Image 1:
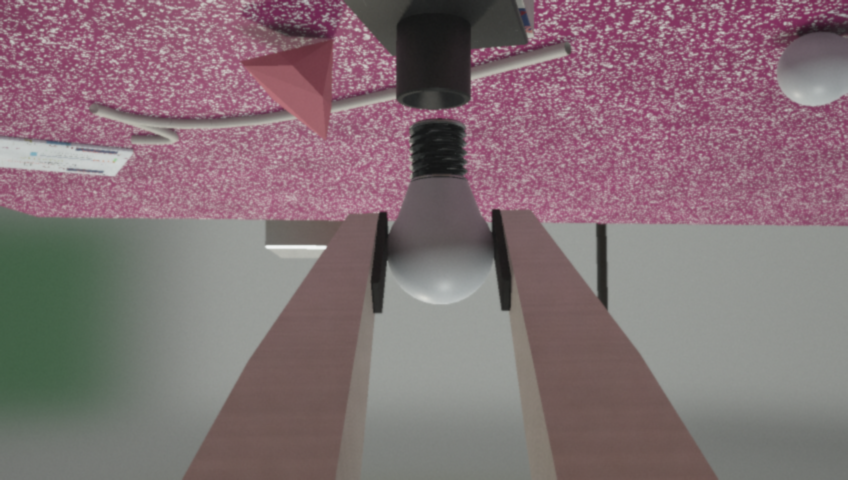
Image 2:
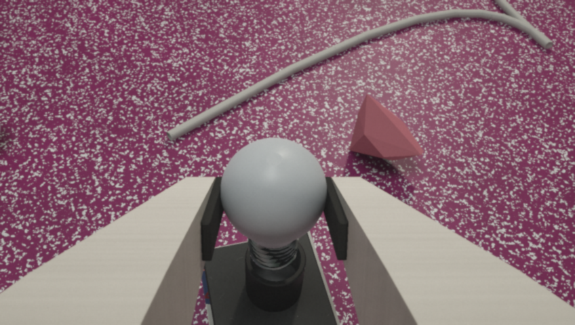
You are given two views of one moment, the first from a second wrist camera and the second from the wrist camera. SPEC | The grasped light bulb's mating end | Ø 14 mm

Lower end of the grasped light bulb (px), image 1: (437, 126)
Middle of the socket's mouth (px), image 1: (433, 100)
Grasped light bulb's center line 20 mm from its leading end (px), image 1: (439, 209)
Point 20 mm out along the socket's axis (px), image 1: (433, 183)
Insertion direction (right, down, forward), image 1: [0.00, -1.00, 0.09]
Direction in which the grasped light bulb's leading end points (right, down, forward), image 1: [-0.02, -0.99, 0.14]
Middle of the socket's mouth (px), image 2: (275, 257)
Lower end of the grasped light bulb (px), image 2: (273, 249)
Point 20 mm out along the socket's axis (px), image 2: (278, 220)
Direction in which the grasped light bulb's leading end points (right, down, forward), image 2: [-0.02, 0.59, 0.81]
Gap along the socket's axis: 6.6 mm
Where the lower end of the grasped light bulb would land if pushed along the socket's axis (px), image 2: (272, 260)
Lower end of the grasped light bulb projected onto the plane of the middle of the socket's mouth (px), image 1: (437, 99)
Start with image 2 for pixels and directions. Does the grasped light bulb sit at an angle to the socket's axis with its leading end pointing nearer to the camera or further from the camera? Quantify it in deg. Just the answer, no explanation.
3° further
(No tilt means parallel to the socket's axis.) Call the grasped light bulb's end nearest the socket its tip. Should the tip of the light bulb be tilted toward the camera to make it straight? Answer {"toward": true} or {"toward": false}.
{"toward": true}
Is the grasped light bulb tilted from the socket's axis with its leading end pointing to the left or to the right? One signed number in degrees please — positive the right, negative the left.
1
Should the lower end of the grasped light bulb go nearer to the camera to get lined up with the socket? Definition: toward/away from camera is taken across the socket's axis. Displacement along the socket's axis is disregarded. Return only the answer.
No
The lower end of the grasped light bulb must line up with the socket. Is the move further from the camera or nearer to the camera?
Further
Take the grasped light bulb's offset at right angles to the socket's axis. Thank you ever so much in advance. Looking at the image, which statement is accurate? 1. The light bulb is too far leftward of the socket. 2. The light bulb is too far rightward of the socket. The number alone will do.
1
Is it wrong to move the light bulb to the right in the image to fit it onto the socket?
No
